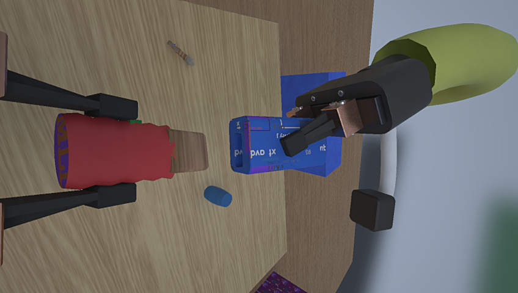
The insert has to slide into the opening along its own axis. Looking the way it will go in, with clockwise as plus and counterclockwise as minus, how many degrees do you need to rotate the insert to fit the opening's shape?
+9°
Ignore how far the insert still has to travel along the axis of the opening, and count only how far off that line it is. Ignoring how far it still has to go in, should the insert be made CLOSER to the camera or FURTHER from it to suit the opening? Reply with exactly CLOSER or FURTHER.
CLOSER
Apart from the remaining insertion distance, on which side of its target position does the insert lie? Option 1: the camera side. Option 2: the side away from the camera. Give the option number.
2
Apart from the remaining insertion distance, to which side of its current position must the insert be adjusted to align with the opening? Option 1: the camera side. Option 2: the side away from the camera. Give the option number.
1
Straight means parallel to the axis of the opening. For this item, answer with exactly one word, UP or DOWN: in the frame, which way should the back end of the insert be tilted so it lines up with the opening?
DOWN
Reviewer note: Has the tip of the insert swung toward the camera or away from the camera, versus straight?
The tip has swung 29° away from the camera.
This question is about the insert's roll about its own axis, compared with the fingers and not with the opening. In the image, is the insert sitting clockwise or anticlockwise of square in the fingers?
anticlockwise
